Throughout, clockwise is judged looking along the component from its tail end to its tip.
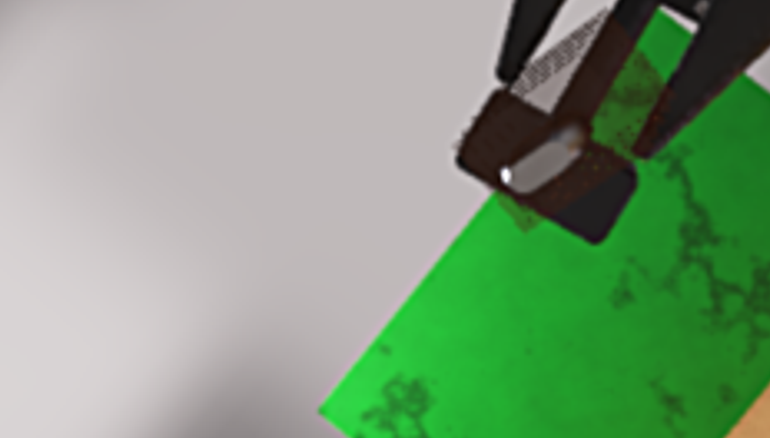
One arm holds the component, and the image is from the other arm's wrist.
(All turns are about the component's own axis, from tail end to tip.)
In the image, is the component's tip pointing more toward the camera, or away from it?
toward
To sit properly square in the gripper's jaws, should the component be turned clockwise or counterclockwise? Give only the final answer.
clockwise
